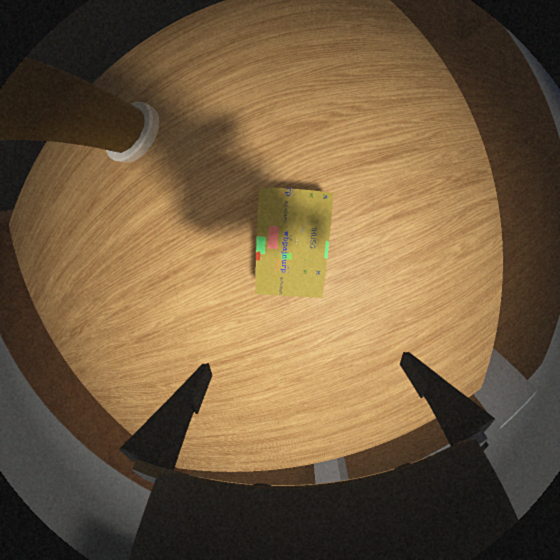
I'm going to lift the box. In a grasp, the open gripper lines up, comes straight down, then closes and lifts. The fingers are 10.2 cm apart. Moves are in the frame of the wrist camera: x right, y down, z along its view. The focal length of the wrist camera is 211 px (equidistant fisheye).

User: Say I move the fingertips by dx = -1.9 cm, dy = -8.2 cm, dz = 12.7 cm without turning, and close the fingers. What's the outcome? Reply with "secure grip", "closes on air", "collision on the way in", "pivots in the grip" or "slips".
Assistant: collision on the way in

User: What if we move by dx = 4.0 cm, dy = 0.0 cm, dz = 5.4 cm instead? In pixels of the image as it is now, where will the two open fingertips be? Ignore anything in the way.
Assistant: (285, 341) and (407, 330)

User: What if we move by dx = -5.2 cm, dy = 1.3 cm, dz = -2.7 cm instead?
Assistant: (109, 395) and (314, 422)

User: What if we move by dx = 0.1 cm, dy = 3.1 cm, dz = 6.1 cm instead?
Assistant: (237, 373) and (359, 368)

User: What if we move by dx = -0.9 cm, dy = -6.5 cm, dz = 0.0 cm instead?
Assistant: (192, 243) and (391, 235)
